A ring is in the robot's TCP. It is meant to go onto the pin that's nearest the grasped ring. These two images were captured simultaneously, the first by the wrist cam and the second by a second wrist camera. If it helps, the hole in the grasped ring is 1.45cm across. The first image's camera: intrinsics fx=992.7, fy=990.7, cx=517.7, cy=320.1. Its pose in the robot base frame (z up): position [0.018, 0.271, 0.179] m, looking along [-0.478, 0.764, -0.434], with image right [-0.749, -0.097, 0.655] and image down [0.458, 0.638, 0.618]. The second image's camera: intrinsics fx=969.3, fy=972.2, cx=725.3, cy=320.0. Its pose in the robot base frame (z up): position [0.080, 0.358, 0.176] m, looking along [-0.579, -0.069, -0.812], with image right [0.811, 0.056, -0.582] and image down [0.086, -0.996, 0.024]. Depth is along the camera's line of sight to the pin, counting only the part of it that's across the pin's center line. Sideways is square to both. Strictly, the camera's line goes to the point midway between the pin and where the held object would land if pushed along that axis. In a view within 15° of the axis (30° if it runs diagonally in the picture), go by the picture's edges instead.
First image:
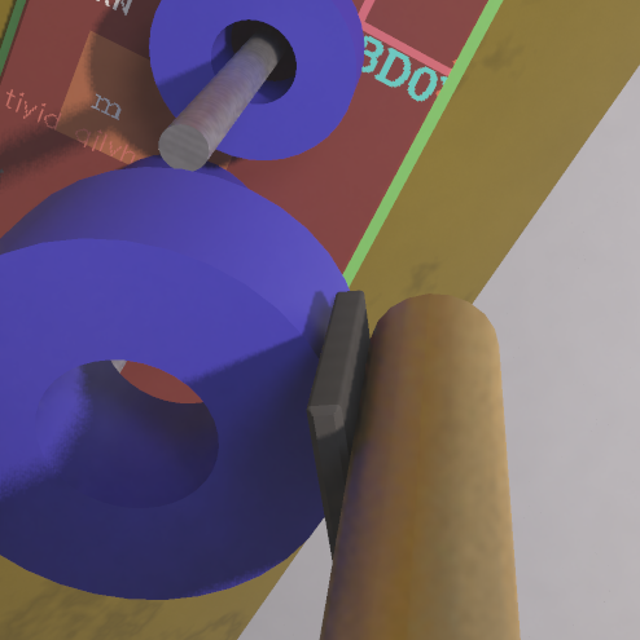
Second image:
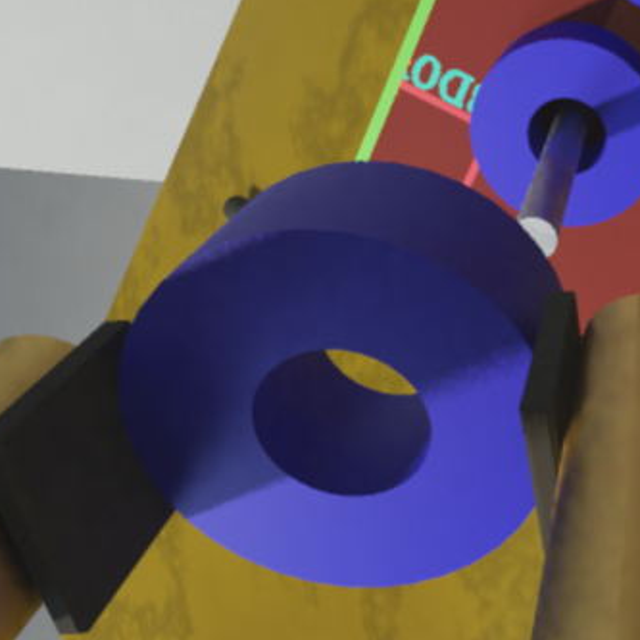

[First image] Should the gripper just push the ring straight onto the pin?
No. Move the ring 8 mm to the left and 7 mm toward the top of the picture. Then push it straight on.
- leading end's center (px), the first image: (179, 339)
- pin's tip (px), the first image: (183, 148)
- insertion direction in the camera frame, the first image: [-0.05, -0.46, 0.89]
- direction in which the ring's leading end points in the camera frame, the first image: [-0.05, -0.46, 0.89]
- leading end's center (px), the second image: (393, 331)
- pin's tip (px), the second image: (534, 239)
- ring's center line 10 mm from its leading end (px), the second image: (365, 384)
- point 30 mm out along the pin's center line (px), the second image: (500, 343)
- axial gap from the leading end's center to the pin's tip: 40 mm
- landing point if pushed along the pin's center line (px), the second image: (467, 193)
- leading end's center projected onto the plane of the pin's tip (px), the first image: (255, 197)
